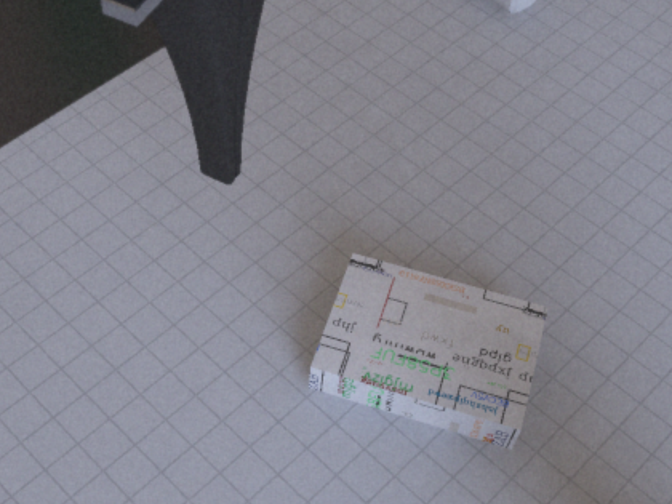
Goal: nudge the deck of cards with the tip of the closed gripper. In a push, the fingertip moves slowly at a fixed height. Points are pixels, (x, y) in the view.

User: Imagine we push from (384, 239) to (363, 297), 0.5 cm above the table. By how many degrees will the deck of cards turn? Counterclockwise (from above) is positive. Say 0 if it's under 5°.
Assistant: 15
